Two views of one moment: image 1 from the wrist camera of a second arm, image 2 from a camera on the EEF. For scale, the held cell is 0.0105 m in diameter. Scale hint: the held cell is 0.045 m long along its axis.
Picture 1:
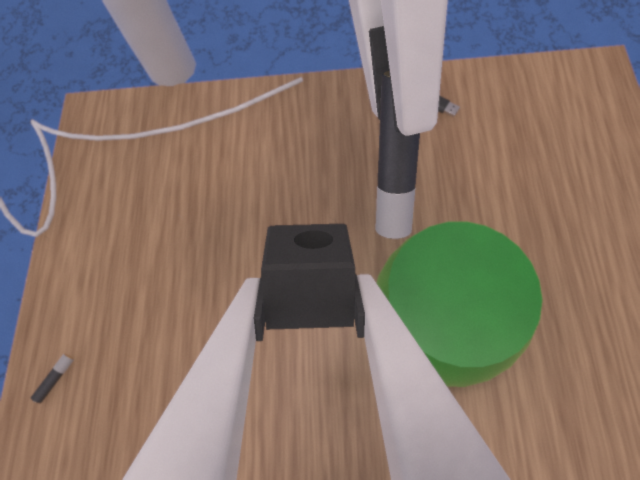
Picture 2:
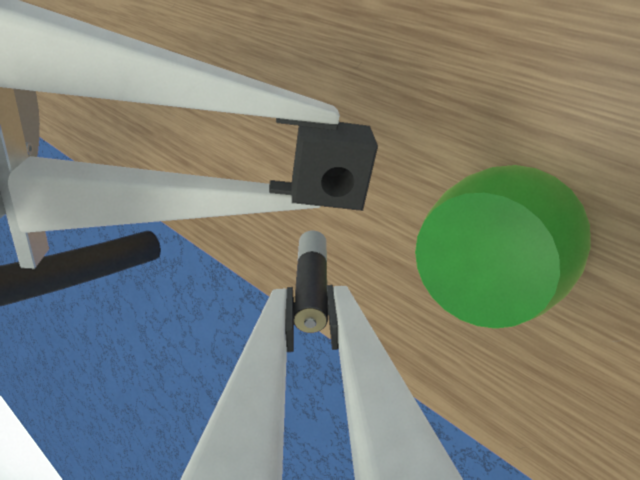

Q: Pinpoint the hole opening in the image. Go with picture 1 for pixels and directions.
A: (313, 239)
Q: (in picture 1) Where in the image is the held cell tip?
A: (393, 230)
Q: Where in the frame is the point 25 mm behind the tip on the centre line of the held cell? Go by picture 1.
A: (398, 148)
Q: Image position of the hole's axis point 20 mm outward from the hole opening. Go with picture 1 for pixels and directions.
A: (312, 178)
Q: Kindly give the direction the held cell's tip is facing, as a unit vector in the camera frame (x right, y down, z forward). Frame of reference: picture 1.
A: [0.03, 0.86, 0.51]
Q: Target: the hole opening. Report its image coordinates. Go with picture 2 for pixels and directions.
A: (337, 182)
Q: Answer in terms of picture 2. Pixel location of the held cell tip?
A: (312, 241)
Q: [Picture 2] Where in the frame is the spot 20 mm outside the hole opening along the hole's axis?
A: (342, 209)
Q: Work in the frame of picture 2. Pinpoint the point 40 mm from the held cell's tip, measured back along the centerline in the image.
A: (310, 312)
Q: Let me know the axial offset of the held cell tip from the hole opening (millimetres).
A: 5.3 mm
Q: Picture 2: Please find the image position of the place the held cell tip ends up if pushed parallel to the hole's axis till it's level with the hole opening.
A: (312, 234)
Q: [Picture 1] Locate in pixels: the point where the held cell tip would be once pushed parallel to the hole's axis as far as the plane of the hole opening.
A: (392, 246)
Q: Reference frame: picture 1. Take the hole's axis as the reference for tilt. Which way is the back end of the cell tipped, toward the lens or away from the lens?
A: Toward the lens
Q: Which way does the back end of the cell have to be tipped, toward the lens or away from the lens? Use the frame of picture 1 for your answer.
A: Away from the lens
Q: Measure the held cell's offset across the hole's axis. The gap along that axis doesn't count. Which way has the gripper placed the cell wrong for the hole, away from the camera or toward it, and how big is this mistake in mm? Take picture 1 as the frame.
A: Toward the camera, 3.4 mm.
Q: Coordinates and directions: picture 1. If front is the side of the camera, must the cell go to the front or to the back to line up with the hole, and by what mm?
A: To the back, 3.4 mm.
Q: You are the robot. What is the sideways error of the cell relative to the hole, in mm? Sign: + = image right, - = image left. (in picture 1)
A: +24.0 mm
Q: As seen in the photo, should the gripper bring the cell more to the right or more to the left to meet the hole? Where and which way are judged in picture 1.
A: It should bring it more to the left.
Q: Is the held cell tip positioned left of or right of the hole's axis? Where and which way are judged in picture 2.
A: Left
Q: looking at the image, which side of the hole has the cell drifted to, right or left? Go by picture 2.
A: left
